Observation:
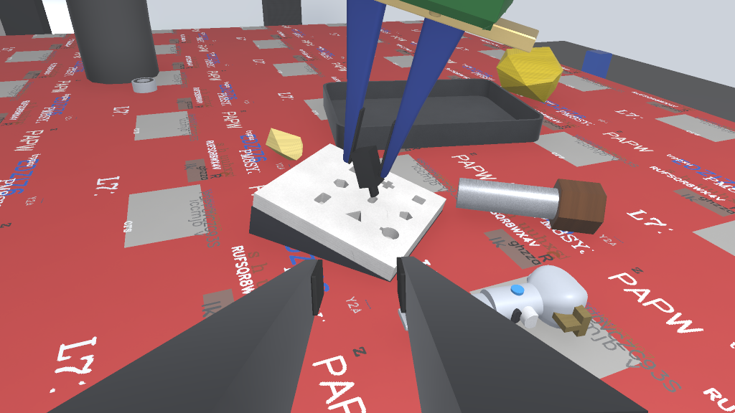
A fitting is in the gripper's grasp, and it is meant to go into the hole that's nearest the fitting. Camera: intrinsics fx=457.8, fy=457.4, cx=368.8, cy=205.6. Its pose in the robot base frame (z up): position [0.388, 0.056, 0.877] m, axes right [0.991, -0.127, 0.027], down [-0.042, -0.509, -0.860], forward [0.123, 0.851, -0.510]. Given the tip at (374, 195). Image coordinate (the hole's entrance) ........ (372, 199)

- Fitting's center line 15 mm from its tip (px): (368, 169)
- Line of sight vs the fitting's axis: 73°
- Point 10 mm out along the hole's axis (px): (376, 185)
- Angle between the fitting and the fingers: 32°
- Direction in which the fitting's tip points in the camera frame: [0.24, 0.92, 0.32]
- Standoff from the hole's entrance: 7.6 mm
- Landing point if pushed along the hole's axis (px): (371, 205)
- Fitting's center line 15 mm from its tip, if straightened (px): (381, 173)

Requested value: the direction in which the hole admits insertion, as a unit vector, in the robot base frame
[-0.18, 0.12, -0.98]

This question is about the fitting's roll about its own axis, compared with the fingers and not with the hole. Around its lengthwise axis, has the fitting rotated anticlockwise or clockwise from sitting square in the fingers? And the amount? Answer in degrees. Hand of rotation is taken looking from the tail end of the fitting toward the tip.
Hard to tell from this view: somewhere between 18° clockwise and 16° anticlockwise. I'd look again from closer, or from another side.

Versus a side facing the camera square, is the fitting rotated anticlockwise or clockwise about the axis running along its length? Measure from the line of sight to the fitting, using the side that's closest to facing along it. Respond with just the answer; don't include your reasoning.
Clockwise

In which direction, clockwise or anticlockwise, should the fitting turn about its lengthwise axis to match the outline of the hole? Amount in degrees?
Unclear from this view: probably between 22° clockwise and 12° anticlockwise. I'd look again from closer, or from another side.

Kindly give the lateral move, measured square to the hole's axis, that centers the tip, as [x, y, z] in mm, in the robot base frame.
[1.3, 6.4, 0.6]

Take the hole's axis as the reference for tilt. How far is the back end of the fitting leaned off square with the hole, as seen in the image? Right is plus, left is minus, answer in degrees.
-29°

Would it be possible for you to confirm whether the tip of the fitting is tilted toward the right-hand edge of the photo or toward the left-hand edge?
It is tilted toward the right-hand edge.

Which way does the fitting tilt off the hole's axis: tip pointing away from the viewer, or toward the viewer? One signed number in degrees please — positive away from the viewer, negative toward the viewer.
-14

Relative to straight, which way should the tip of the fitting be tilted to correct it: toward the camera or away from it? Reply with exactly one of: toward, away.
away

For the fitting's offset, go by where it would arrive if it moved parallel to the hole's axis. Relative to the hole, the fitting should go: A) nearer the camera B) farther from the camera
B

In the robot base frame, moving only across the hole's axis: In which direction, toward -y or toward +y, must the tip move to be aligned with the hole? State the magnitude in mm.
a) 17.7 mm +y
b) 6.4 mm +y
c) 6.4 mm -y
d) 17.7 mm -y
b
